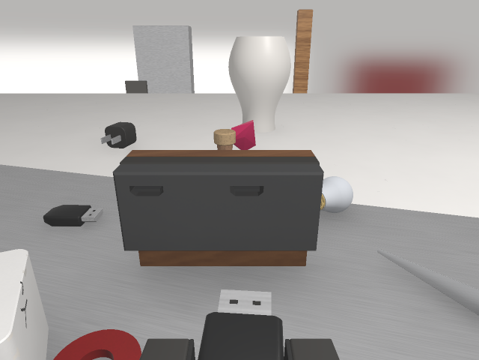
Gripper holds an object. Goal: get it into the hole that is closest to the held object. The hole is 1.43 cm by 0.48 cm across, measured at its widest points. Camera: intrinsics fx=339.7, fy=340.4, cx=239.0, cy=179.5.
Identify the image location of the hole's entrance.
x=246, y=191

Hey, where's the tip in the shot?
x=246, y=295

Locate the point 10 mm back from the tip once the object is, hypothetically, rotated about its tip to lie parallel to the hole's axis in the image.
x=246, y=322

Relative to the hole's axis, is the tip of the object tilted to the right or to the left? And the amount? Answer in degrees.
4.8 degrees right

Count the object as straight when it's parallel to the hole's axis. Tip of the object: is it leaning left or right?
Right.

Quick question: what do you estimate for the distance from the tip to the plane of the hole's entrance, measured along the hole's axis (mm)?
56

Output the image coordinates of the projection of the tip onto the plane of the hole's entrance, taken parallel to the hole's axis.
x=243, y=207

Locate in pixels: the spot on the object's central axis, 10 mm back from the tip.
x=243, y=326

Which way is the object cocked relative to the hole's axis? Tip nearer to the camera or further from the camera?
nearer

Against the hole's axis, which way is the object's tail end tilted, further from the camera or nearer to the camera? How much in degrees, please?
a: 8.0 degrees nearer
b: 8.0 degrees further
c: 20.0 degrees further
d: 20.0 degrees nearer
b

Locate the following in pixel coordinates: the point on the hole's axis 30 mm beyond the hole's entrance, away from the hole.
x=248, y=225

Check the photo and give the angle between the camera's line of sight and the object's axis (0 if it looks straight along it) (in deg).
48.7

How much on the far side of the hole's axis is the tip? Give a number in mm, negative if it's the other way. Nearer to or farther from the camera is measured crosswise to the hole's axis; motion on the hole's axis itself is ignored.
8

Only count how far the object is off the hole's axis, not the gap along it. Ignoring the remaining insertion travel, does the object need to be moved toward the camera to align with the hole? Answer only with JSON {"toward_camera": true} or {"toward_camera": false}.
{"toward_camera": true}

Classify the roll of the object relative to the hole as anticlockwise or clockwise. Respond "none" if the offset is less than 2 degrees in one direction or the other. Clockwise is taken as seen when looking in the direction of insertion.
none

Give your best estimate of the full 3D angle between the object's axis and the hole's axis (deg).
9.3
